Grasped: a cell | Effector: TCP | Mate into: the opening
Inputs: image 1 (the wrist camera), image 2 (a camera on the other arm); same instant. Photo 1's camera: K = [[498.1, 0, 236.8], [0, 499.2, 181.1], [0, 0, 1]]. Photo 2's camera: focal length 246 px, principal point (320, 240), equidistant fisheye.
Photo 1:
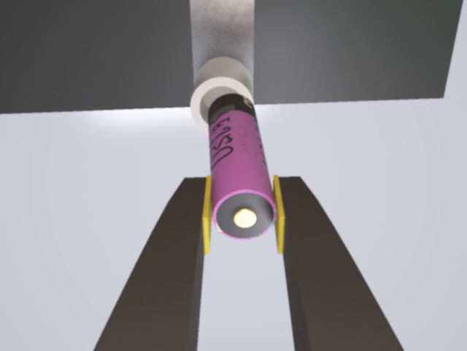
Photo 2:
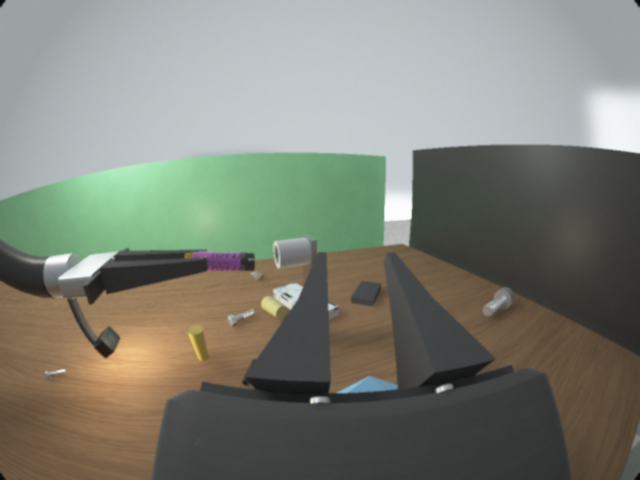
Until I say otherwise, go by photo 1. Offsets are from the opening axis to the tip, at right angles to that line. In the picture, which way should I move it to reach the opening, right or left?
left

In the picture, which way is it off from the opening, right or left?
right

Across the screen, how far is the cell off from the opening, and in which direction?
4.5 mm to the right

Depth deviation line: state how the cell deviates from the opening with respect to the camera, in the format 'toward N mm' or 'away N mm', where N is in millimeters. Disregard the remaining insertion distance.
toward 6.9 mm

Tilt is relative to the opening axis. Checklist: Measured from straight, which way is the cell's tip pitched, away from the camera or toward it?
The tip is pitched 6.5° toward the camera.

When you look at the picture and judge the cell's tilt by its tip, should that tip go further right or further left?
The tip should go further right.

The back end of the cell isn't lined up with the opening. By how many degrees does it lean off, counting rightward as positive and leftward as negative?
+4.1°

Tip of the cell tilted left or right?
Left
